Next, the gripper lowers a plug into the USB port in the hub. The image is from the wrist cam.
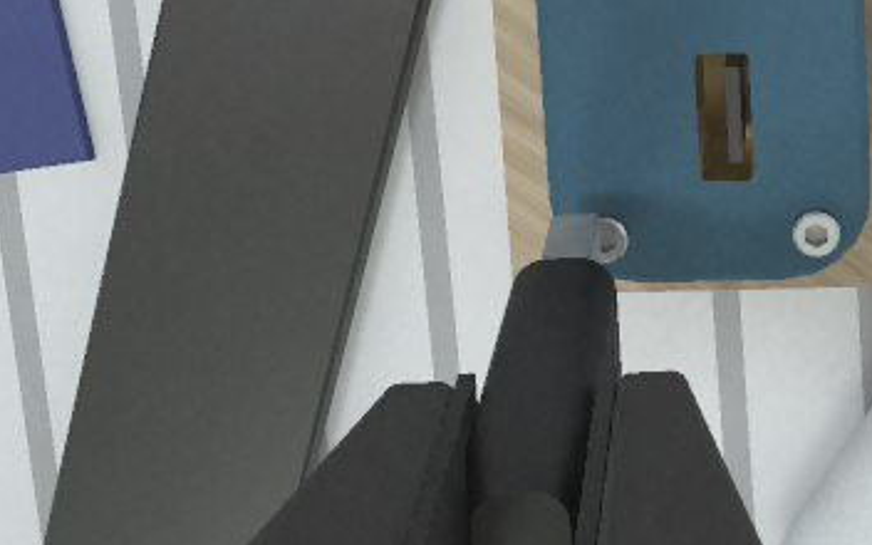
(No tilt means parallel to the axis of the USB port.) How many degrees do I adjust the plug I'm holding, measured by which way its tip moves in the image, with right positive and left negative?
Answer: 3°
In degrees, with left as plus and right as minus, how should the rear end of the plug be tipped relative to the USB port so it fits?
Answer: +3°
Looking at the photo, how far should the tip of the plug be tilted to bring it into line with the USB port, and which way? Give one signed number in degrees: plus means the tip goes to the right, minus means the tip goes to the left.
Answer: 3°
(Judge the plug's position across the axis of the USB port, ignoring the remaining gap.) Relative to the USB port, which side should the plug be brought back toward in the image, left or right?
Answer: Right
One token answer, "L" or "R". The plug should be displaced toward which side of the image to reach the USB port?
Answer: R
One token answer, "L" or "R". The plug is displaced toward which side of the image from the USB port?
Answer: L
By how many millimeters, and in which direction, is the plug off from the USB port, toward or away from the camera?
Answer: 16 mm away from the camera
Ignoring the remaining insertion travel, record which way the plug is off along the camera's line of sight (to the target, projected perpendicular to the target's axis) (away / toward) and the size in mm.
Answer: Away, 16 mm
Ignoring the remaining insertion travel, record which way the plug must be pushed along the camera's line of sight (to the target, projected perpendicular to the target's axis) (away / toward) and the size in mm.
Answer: Toward, 16 mm
